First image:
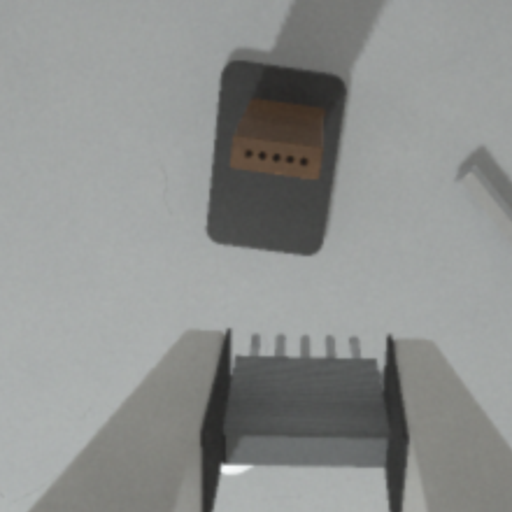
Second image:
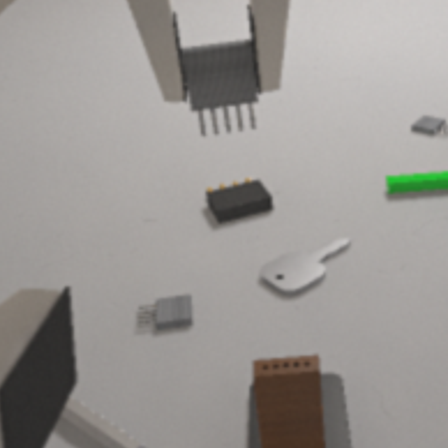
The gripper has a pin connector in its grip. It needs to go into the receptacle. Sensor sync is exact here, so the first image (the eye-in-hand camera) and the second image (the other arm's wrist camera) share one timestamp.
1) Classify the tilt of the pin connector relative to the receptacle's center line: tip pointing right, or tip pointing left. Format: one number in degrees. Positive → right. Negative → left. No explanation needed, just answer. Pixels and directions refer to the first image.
-2
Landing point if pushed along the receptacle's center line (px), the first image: (314, 168)
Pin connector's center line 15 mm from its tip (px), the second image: (221, 82)
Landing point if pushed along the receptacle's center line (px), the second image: (256, 364)

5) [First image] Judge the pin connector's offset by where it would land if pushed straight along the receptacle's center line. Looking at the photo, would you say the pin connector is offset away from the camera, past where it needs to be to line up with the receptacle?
Yes

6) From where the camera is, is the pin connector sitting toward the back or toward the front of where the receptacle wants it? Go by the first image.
back
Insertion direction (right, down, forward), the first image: [0.00, -0.36, 0.93]
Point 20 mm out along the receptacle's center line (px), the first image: (270, 181)
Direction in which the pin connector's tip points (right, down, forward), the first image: [-0.03, -0.36, 0.93]
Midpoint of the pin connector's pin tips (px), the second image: (229, 132)

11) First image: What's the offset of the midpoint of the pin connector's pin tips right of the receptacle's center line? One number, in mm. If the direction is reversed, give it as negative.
9.9

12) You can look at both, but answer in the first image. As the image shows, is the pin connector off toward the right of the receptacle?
Yes
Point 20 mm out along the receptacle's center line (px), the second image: (281, 318)
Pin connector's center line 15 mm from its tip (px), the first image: (305, 398)
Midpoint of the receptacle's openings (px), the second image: (286, 365)
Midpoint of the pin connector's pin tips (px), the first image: (305, 338)
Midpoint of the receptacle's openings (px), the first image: (276, 157)
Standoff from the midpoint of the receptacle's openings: 86.9 mm

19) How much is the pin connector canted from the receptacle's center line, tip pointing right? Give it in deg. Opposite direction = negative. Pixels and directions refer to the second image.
2

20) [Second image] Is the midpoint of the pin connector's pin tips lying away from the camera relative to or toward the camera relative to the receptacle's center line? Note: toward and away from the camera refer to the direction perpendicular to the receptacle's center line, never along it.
Away

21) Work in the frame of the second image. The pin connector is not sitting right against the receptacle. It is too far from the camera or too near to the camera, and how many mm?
Too far from the camera, by 2.0 mm.
